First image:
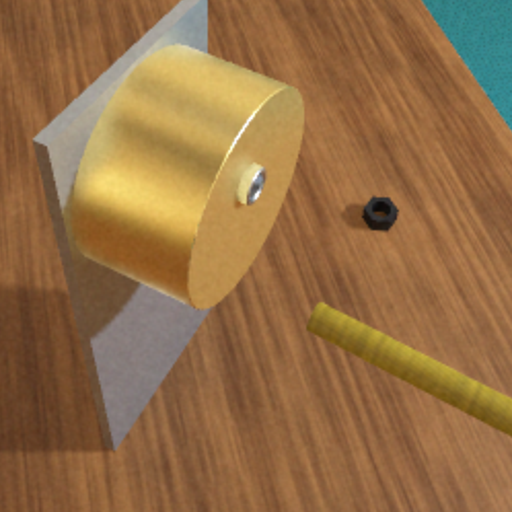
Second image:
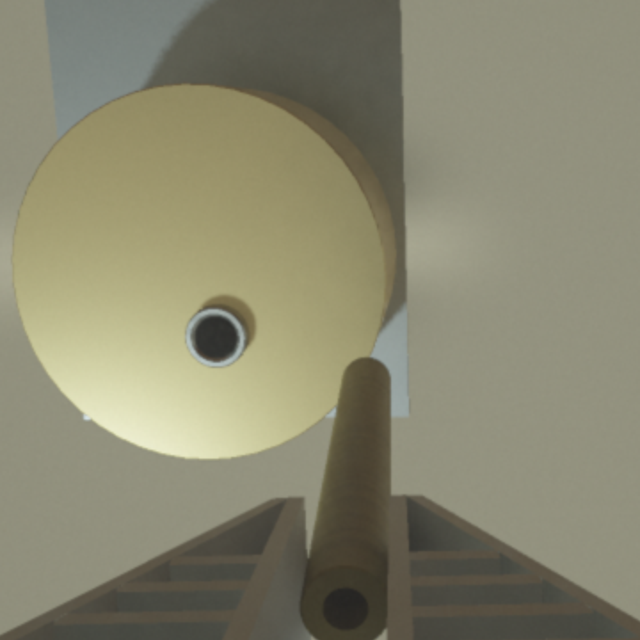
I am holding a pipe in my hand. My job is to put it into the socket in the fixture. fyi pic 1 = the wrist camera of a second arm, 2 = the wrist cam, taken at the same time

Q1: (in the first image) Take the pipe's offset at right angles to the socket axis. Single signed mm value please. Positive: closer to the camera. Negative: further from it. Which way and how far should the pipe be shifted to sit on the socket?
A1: -18.2
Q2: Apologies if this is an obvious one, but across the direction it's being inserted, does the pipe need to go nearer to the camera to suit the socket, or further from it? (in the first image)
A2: further
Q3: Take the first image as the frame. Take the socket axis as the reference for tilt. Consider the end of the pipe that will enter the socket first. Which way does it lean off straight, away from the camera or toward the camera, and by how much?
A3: Away from the camera, 2°
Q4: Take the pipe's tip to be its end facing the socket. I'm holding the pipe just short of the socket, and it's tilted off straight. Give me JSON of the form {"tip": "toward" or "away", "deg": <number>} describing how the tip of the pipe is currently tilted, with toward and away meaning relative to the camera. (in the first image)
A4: {"tip": "away", "deg": 2}
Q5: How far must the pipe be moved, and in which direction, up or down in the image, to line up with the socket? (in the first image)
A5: 26.0 mm up
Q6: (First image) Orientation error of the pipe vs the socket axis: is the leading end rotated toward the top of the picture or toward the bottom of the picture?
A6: Up
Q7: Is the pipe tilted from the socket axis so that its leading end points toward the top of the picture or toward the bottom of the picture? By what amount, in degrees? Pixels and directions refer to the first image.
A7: 3° up
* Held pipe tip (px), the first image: (313, 316)
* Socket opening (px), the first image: (257, 186)
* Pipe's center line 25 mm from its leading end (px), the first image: (401, 361)
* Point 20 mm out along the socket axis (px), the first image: (318, 212)
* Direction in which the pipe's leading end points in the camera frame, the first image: [-0.89, -0.38, 0.26]
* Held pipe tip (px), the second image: (366, 380)
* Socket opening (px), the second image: (215, 338)
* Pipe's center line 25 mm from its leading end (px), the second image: (362, 423)
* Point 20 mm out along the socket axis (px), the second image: (190, 361)
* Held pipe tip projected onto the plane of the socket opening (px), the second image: (379, 338)
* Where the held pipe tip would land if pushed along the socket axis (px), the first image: (200, 264)
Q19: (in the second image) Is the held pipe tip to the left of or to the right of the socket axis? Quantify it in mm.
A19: 31.7 mm right
